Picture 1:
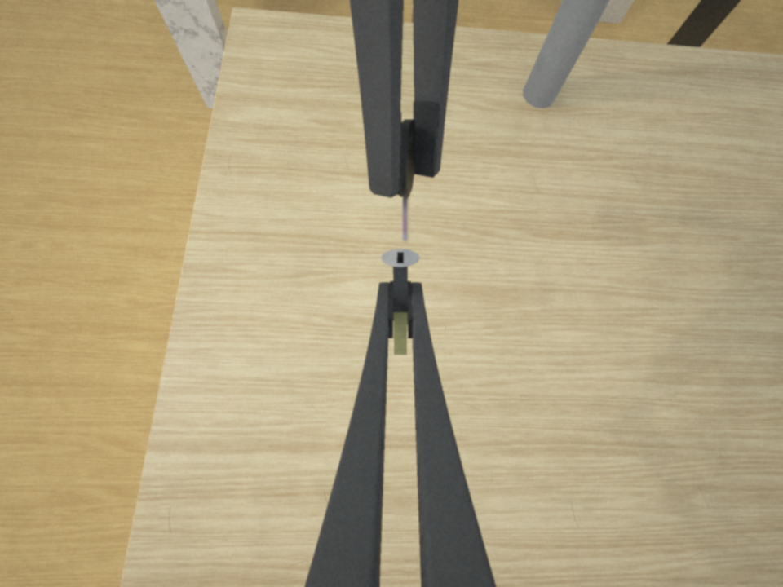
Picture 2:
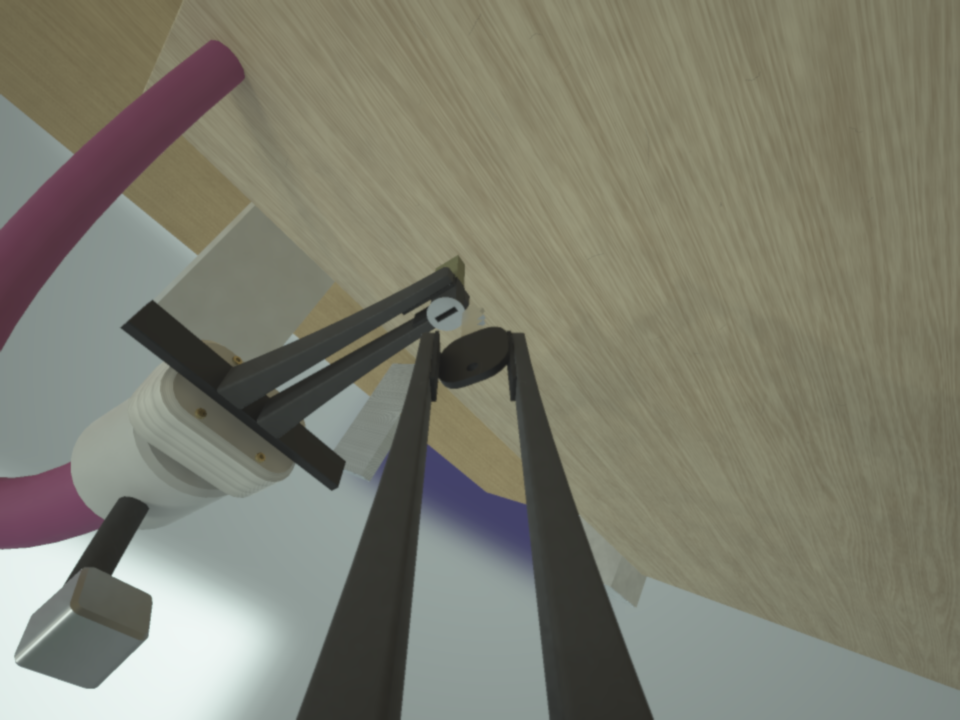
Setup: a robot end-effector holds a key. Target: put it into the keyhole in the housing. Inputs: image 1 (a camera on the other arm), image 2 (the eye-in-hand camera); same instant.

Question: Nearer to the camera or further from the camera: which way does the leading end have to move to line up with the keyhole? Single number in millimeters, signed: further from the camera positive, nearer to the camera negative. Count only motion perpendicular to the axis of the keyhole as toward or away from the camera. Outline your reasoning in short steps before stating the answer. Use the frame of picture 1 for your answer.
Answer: Picture 1: leading end at (406, 242), keyhole at (400, 257)
Picture 2: leading end at (473, 307), keyhole at (446, 314)
Let g be the gap along the axis, d the offset away from picture 1's camera, and s the offset to the right in picture 1
s ≈ 2.3 mm
In picture 1 it looks 6.2 mm out along the axis: 0.89 g + 0.46 d = 6.2
In picture 2 it looks -3.8 mm out along the axis: 0.5 g - 0.54 d + 0.68 s = -3.8
Solving: g = 1.2 mm, d = 11.1 mm
Answer: -11.1
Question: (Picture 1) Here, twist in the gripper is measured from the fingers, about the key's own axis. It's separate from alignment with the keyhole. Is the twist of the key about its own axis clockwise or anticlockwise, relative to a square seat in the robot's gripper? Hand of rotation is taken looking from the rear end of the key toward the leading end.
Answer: Anticlockwise
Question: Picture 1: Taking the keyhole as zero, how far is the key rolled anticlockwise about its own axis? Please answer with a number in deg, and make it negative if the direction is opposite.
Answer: -9
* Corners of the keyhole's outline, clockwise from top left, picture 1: (397, 251), (403, 251), (403, 263), (396, 263)
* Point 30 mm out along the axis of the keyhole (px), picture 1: (400, 178)
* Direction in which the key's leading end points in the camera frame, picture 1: [0.00, 0.83, 0.56]
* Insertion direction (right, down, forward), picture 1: [0.00, 0.83, 0.56]
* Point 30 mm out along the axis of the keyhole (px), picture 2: (442, 359)
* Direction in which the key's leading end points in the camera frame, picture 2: [-0.03, -0.60, 0.80]
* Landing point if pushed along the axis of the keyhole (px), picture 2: (473, 305)
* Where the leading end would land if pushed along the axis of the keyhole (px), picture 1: (406, 244)
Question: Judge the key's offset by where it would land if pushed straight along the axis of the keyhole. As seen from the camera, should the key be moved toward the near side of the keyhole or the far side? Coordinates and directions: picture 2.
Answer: far
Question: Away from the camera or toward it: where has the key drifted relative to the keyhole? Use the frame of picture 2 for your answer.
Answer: Toward it
